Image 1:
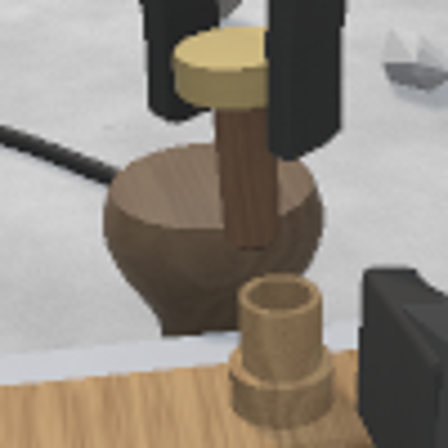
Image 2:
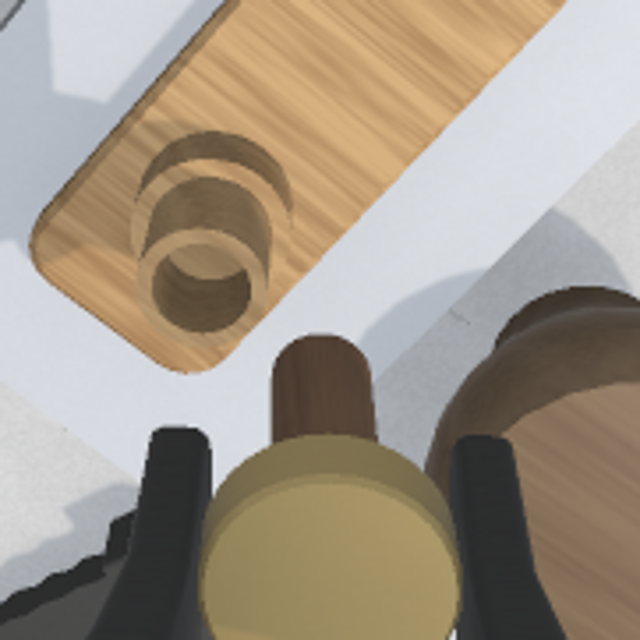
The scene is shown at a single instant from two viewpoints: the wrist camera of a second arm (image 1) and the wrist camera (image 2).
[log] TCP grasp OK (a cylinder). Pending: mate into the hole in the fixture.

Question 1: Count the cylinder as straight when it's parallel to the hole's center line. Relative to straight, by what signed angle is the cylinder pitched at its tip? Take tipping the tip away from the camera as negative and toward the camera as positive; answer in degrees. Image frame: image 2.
-2°

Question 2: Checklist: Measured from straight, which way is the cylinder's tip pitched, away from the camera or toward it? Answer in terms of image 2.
The tip is pitched 2° away from the camera.

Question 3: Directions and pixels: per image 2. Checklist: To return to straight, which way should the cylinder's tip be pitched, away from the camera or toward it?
The tip should be pitched 2° toward the camera.

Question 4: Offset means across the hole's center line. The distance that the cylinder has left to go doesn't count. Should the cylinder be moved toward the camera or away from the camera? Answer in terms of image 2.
toward the camera

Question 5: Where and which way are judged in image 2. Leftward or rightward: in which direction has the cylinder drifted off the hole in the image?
Rightward
